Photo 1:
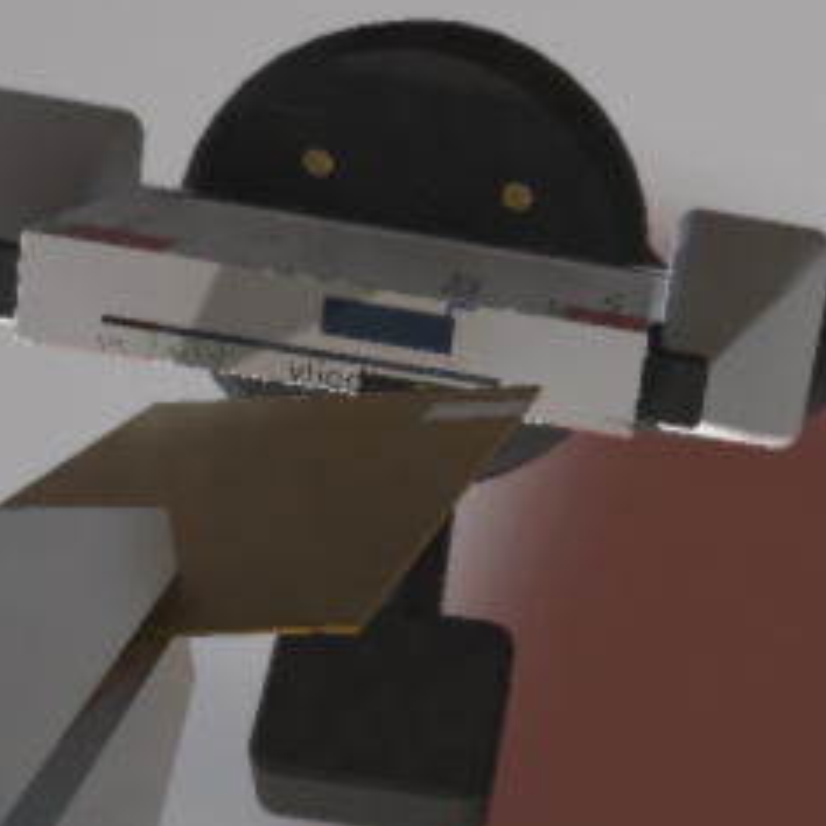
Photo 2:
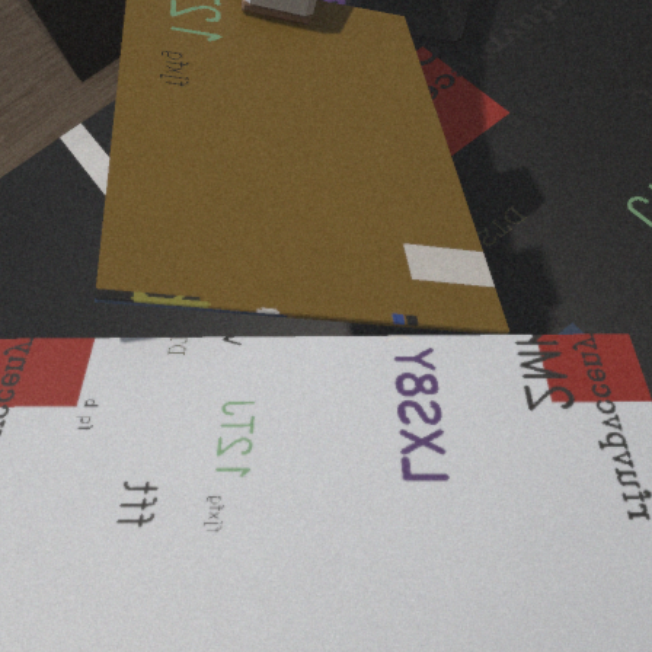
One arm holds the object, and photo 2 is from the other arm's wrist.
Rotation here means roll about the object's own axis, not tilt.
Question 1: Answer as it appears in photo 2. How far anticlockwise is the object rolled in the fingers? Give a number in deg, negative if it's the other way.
1

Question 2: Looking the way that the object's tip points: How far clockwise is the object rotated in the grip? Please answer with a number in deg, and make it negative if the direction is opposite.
1

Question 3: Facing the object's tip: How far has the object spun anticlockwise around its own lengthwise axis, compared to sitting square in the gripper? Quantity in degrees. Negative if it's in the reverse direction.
1

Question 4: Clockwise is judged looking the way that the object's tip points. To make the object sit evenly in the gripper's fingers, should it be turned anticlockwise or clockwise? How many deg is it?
anticlockwise, 1°
